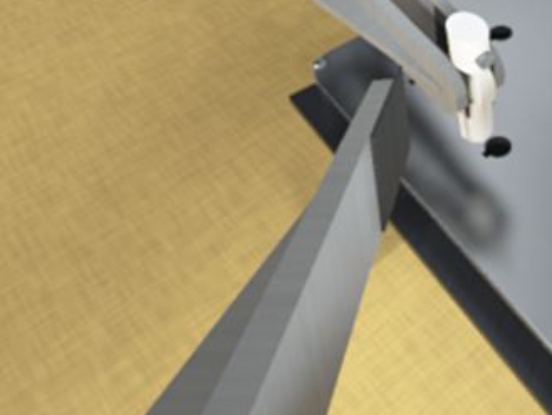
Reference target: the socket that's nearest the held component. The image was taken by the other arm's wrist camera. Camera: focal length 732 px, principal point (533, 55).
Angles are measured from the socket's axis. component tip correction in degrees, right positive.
-2
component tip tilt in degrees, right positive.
2
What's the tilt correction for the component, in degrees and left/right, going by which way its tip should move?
2° left
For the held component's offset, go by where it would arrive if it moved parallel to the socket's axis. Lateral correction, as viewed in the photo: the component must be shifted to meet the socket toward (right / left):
Right
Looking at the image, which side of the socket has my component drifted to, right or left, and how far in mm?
Left, 6.0 mm
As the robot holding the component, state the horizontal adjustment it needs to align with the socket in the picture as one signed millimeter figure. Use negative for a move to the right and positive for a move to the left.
-6.0 mm
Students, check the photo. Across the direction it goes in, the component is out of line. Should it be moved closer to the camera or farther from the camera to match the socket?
Farther
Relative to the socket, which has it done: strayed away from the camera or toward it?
toward
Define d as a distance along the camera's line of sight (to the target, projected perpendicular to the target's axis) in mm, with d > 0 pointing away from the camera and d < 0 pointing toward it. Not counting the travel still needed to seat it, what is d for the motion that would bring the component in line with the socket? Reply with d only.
8.2
